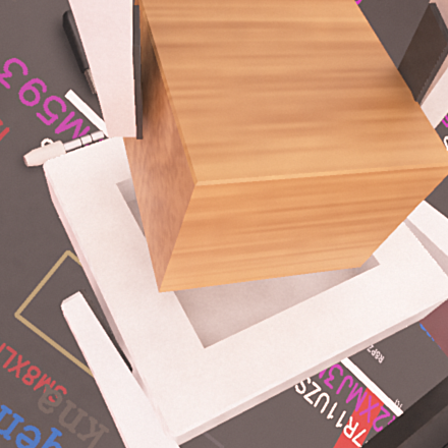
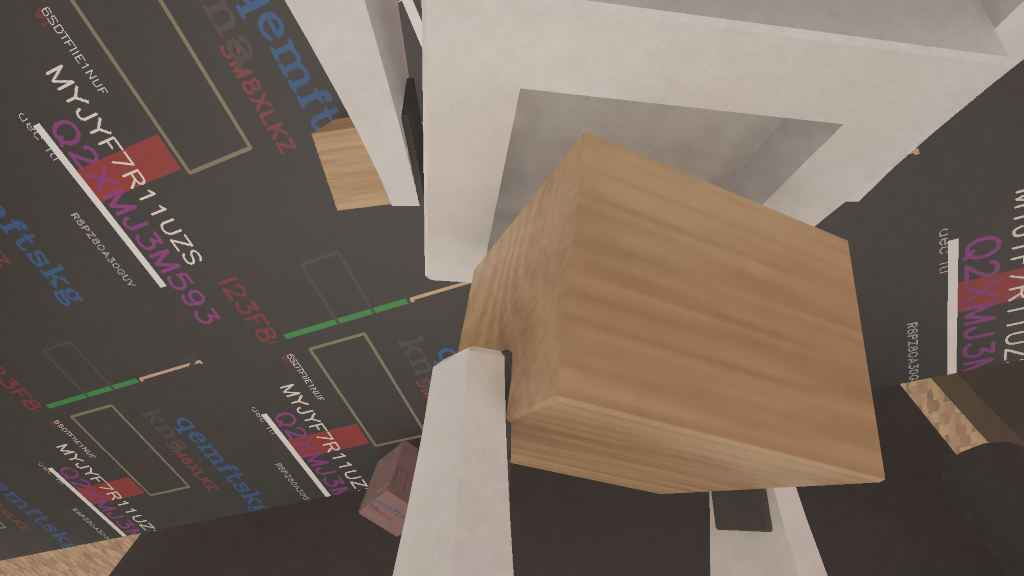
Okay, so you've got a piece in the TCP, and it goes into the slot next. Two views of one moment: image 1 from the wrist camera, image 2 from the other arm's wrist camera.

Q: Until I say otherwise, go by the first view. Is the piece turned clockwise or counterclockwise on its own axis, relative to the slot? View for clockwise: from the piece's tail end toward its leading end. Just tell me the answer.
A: Clockwise
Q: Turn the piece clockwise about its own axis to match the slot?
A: No
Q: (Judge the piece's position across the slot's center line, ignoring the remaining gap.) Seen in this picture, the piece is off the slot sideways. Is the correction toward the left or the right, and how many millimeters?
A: Toward the right, 4.3 mm
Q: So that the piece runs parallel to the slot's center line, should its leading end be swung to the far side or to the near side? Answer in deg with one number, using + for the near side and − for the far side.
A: -5.4
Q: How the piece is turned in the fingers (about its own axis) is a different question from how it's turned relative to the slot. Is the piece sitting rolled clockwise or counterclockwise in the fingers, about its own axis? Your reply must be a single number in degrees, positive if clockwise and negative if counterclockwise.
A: -10.6
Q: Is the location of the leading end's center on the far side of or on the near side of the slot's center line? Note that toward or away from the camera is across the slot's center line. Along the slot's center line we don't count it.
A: Far side
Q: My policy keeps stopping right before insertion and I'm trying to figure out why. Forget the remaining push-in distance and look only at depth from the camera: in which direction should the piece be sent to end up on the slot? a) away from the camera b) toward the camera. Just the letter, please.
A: b
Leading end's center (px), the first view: (233, 192)
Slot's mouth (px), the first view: (243, 222)
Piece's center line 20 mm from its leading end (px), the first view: (259, 134)
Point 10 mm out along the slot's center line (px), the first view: (250, 200)
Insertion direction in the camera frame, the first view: [-0.03, 0.49, 0.87]
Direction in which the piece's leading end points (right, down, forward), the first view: [-0.16, 0.54, 0.83]
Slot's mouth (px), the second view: (630, 202)
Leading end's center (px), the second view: (635, 255)
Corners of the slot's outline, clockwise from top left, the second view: (520, 88), (843, 124), (696, 270), (485, 255)
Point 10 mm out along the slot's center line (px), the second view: (635, 251)
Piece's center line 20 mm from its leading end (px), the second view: (630, 359)
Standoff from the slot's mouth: 0.0083 m
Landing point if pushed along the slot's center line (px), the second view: (631, 216)
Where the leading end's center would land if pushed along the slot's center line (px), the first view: (228, 211)
